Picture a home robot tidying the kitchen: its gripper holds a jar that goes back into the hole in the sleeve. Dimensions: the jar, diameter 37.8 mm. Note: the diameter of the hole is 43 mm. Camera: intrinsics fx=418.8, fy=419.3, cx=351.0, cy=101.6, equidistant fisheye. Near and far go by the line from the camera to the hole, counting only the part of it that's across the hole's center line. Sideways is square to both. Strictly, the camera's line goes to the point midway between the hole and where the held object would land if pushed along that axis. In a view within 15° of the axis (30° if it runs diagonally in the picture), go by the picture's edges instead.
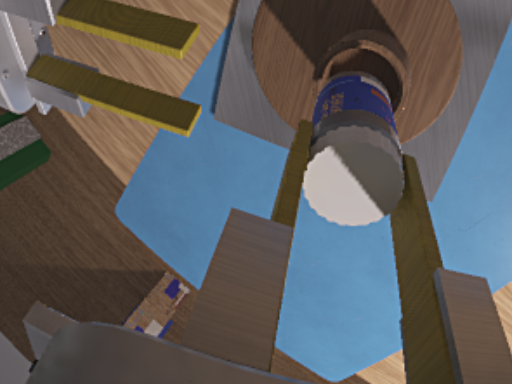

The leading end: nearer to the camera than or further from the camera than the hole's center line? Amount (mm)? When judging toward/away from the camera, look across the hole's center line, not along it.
Further, 4.6 mm
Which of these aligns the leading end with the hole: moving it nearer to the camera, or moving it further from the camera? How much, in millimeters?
Nearer, 4.6 mm
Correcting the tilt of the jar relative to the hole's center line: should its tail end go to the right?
No
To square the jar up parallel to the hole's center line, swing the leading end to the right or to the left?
Right
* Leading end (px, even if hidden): [352, 104]
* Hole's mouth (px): [359, 87]
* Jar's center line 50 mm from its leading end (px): [353, 152]
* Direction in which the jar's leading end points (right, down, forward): [0.00, -0.37, 0.93]
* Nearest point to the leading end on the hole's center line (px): [354, 96]
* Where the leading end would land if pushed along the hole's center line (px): [357, 96]
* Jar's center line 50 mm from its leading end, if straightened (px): [330, 143]
